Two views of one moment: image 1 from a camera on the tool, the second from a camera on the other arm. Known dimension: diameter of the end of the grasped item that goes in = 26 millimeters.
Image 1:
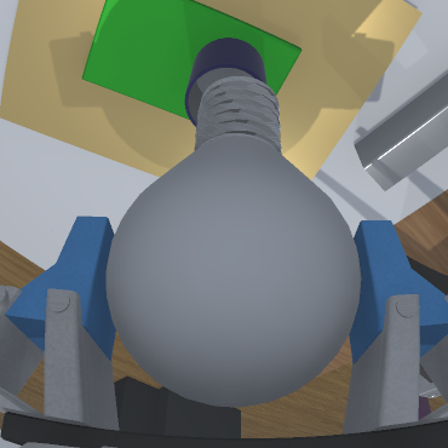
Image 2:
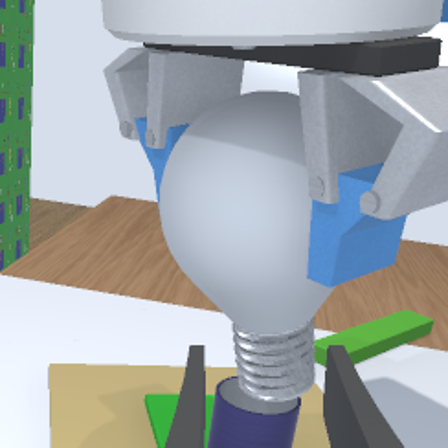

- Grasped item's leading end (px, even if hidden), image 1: (239, 104)
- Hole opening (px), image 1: (227, 103)
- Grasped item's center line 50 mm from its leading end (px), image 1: (234, 242)
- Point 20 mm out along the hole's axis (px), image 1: (225, 133)
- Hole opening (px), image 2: (258, 394)
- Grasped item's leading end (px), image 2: (276, 380)
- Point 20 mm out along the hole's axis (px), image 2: (268, 339)
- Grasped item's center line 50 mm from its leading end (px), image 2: (267, 238)
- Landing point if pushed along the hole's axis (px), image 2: (273, 398)
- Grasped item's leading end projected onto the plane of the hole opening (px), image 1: (239, 95)

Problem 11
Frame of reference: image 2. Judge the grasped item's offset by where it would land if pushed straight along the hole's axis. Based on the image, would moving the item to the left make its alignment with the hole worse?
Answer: No

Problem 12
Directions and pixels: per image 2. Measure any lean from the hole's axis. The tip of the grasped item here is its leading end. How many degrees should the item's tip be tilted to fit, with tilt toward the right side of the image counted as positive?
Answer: -12°

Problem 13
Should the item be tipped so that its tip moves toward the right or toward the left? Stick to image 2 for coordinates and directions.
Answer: Its tip should move toward the left.

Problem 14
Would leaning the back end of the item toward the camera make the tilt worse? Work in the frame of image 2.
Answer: Yes

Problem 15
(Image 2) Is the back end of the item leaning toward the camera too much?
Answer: Yes

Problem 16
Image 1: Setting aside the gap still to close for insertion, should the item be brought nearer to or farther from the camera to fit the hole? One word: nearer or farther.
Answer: farther

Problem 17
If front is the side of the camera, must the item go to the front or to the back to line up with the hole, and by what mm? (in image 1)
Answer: To the back, 3 mm.
